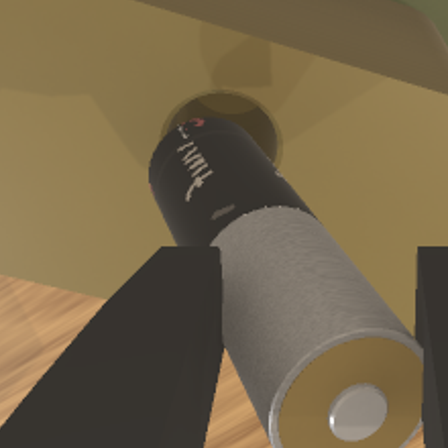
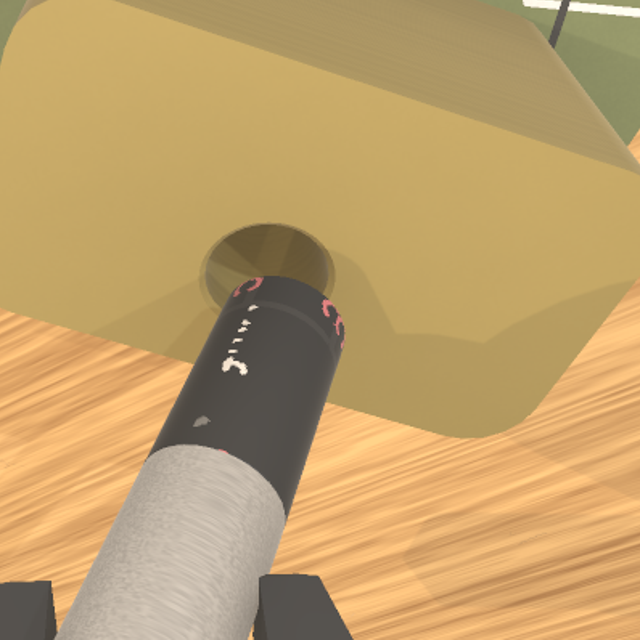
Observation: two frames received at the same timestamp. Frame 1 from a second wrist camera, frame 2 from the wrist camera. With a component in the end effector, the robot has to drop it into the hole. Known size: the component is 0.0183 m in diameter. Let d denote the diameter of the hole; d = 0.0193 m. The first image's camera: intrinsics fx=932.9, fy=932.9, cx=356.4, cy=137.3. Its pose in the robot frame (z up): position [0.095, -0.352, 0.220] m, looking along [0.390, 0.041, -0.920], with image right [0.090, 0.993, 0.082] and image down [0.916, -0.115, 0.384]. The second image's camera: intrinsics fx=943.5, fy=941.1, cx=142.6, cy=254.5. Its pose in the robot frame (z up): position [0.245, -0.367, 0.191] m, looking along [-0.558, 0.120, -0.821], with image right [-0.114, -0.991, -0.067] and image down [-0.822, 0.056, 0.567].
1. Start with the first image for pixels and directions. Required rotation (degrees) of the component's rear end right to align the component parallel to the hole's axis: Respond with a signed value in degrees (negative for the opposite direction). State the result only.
-17
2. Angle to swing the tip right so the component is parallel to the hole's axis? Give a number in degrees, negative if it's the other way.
17
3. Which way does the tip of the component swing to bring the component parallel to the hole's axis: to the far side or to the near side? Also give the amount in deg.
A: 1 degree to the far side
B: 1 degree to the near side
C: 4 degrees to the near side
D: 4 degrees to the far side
C
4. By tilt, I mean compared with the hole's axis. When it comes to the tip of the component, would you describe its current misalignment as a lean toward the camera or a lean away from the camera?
Away
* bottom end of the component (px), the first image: (204, 169)
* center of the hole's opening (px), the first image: (221, 147)
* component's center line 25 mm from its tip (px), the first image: (247, 237)
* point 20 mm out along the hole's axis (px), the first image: (214, 198)
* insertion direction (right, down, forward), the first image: [-0.08, -0.38, 0.92]
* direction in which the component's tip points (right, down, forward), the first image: [-0.38, -0.35, 0.86]
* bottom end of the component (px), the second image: (283, 325)
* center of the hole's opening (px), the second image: (266, 279)
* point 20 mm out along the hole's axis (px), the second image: (272, 363)
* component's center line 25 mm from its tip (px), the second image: (234, 442)
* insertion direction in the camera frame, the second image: [0.07, -0.57, 0.82]
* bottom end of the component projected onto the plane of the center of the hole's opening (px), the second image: (280, 283)
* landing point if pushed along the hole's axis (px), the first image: (208, 144)
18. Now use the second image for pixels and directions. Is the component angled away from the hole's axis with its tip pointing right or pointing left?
right
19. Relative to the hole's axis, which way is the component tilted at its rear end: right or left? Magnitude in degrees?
17 degrees left
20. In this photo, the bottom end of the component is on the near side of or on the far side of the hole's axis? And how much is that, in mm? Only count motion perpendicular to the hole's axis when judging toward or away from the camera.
0.9 mm to the far side
